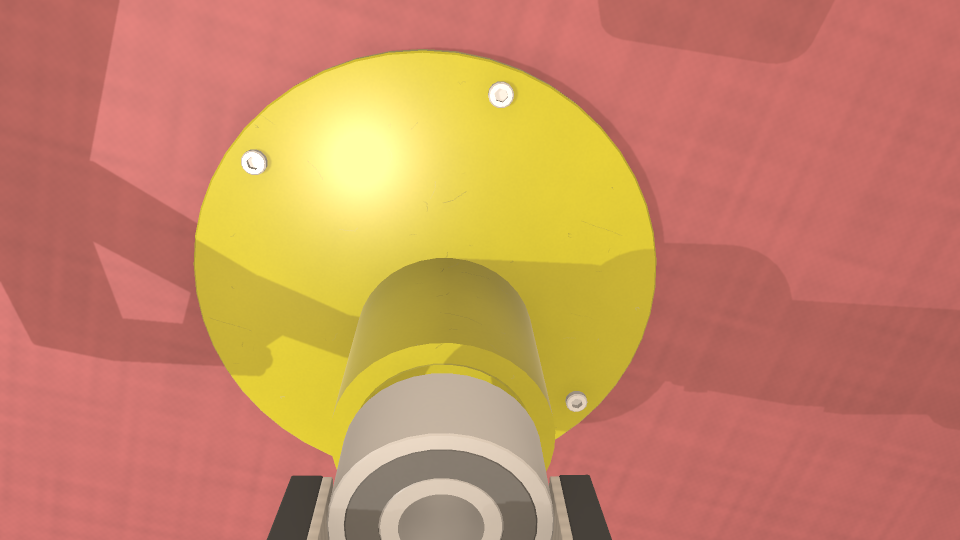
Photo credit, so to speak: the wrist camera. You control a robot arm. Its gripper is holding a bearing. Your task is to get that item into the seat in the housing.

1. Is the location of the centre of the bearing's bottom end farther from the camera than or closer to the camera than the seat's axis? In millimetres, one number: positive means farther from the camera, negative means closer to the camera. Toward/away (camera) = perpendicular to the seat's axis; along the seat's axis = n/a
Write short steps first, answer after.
Leading end at [442, 459], seat at [443, 442]
Gap along the axis ≈ 21.5 mm
Pushed straight in, it lands at [443, 401]
Its miss has a component of 41.1 px closer to the camera
Scale that way ≈ 3.51 px/mm
Offset = 41.1 / 3.51 = 11.7 mm
Final answer: -11.7
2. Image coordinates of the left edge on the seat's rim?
[356, 441]
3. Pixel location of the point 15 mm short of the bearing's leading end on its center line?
[441, 510]
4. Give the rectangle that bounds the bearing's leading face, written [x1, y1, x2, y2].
[342, 373, 540, 535]
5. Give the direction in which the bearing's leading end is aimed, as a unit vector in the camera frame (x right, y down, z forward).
[-0.04, -0.39, 0.92]
